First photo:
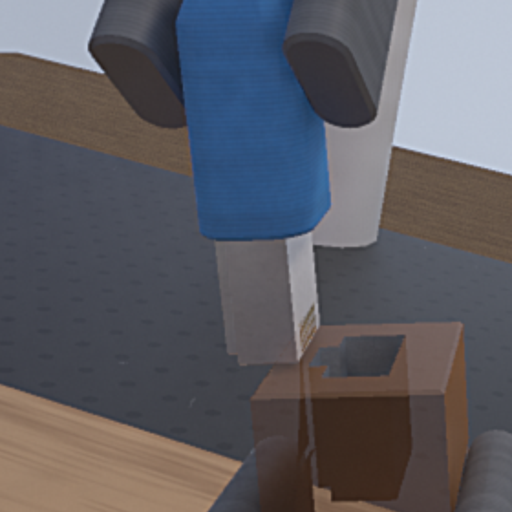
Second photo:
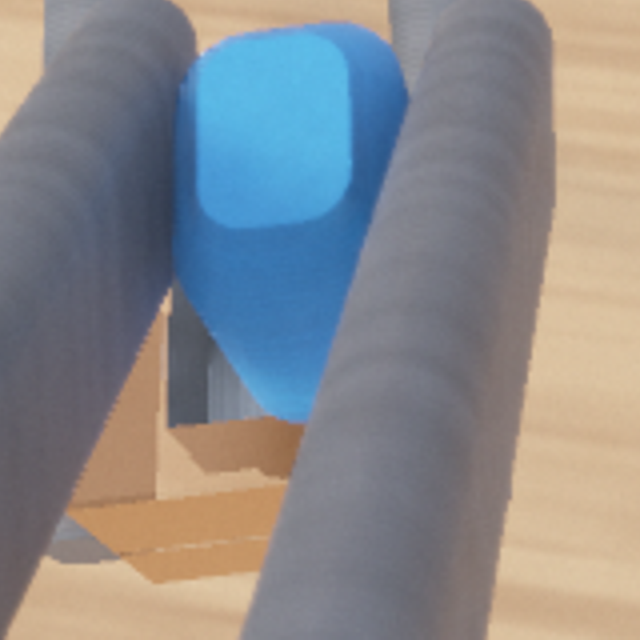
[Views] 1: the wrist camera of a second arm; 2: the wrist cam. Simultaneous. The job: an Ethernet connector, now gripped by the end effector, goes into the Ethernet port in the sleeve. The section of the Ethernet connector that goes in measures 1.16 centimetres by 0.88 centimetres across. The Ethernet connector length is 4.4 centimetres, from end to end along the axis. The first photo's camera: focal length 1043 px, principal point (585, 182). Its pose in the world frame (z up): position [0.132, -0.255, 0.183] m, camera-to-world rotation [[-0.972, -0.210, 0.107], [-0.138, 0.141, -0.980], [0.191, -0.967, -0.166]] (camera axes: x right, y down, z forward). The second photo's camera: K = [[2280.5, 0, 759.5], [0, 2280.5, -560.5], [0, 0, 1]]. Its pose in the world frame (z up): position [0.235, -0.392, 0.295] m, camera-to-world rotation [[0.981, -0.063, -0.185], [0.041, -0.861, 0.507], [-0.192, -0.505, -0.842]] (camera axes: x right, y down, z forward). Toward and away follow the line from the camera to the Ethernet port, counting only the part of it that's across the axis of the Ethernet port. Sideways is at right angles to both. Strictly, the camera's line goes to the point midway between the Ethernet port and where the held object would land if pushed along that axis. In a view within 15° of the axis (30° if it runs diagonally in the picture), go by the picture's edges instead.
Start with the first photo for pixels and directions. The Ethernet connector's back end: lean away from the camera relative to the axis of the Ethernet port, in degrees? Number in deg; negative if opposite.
-0.4
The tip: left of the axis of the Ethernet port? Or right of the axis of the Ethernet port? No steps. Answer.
left
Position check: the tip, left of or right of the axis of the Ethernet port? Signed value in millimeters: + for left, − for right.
9.4
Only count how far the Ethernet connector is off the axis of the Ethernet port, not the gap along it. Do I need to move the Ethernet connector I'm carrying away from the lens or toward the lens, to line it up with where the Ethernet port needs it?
I need to move it toward the lens.
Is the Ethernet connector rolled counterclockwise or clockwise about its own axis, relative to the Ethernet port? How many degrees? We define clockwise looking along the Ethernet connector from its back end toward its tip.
counterclockwise, 1.0 degrees
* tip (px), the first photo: (281, 345)
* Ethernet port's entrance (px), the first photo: (365, 355)
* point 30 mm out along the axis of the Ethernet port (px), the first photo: (346, 96)
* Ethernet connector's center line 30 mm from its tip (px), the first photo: (256, 91)
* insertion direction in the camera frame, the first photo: [0.02, 0.97, 0.22]
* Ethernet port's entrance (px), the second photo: (222, 326)
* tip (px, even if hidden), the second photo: (374, 348)
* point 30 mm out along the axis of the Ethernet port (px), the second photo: (130, 192)
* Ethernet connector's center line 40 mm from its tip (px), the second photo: (285, 155)
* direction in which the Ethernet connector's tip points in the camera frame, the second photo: [-0.02, 0.58, 0.81]
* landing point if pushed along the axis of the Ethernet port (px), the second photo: (374, 349)
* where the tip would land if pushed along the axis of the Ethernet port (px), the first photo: (281, 348)
